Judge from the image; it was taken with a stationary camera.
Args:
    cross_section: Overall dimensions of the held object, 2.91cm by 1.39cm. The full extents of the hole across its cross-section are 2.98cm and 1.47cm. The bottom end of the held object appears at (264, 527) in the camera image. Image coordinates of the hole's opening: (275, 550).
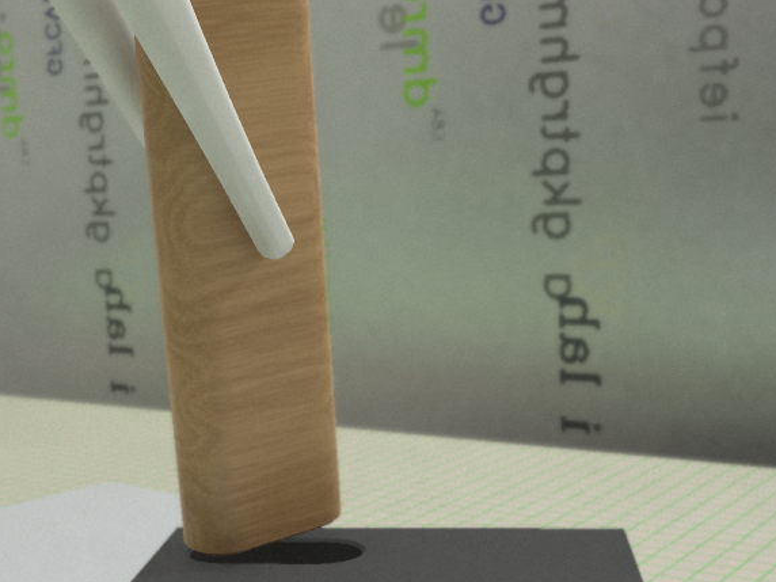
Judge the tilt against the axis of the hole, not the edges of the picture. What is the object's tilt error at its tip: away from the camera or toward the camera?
The tip is off by 8° away from the camera.
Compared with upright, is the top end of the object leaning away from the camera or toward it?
toward
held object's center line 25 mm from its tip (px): (252, 388)
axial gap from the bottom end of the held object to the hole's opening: 4.0 mm
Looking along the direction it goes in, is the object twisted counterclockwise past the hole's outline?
Yes.
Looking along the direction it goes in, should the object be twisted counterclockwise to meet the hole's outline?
No.
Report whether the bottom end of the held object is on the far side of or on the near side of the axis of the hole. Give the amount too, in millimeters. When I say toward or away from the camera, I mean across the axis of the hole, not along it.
0.3 mm to the far side
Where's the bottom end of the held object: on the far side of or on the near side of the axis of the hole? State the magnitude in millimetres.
0.3 mm to the far side
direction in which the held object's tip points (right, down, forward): [0.08, 0.96, 0.26]
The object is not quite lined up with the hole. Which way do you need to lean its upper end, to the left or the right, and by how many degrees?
To the right, 2°
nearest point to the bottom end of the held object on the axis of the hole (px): (274, 527)
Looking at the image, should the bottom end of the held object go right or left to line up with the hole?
right
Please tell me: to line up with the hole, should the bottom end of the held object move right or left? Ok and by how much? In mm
1.8 mm right
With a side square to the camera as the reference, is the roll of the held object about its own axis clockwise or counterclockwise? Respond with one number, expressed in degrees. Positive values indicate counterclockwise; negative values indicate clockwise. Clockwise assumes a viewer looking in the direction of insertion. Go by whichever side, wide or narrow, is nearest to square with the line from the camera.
29
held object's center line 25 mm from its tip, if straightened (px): (257, 382)
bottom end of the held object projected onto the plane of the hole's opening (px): (265, 550)
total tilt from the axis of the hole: 8°
